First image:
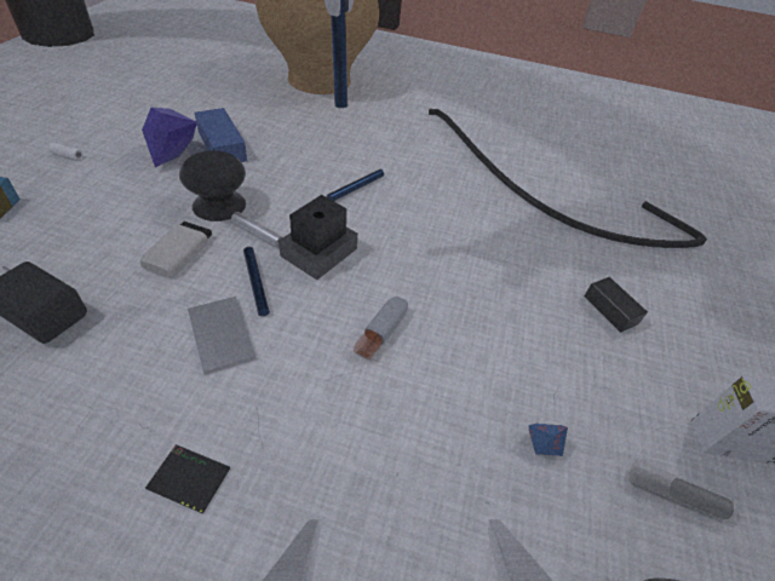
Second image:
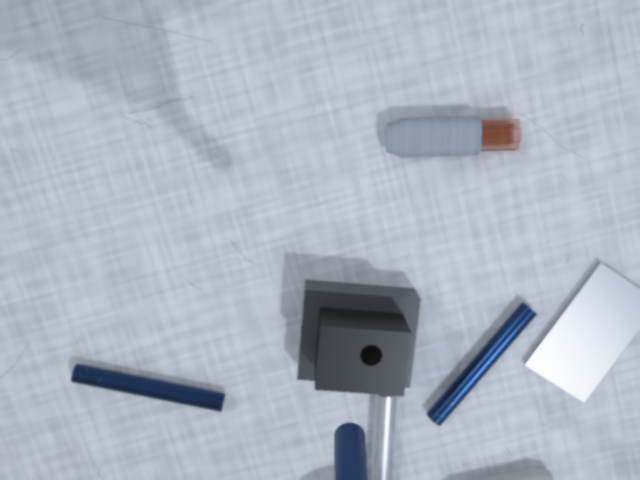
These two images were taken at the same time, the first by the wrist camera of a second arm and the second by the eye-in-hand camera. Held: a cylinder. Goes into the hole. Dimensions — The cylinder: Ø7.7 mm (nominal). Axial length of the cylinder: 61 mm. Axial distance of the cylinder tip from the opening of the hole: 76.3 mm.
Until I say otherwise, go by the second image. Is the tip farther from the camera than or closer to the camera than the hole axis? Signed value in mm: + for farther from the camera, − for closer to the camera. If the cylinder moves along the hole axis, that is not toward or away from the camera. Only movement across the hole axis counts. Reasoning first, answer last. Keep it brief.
The second image: tip at (349, 436), hole at (371, 355)
The first image: tip at (341, 105), hole at (318, 215)
Let g be the gap along the axis, d the offset away from the second image's camera, and s the offset to the right in the second image
s ≈ -10.3 mm
In the second image it looks 17.8 mm out along the axis: 0.36 g + 0.93 d + 0.05 s = 17.8
In the first image it looks 62.4 mm out along the axis: 0.78 g + 0.29 d - 0.55 s = 62.4
Solving: g = 76.4 mm, d = -9.9 mm
=> -9.9
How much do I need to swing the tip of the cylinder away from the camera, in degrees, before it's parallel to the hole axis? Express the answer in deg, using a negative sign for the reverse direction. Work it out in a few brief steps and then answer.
Tip at (349, 436)
10 mm back along its center line: (350, 460)
If it were straight, that would be at (352, 457)
The difference has a component of 3.3 px farther from the camera
At about 3.99 px/mm, that's 3.3 / 3.99 = 0.8 mm
Its tail end leans asin(0.8 / 10) = 5° that way, so its tip points closer to the camera
=> +5
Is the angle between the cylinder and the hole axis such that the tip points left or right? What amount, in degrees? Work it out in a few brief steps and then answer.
Tip at (349, 436)
10 mm back along its center line: (350, 460)
If it were straight, that would be at (352, 457)
The difference has a component of 2.0 px left
At about 4.34 px/mm, that's 2.0 / 4.34 = 0.5 mm
Its tail end leans asin(0.5 / 10) = 3° that way, so its tip points right
=> Right, 3°
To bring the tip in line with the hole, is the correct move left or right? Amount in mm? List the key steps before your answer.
Tip at (349, 436), hole at (371, 355)
Gap along the axis ≈ 76.3 mm
Pushed straight in, it lands at (337, 333)
Its miss has a component of 29.2 px left
Scale that way ≈ 2.83 px/mm
Offset = 29.2 / 2.83 = 10.3 mm
=> Right, 10.3 mm
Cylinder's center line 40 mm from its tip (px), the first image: (338, 29)
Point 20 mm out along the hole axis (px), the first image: (318, 190)
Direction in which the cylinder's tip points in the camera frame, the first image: [-0.03, 0.73, 0.68]
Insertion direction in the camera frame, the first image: [-0.09, 0.68, 0.73]
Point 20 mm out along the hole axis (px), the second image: (376, 377)
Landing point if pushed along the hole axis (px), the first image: (338, 211)
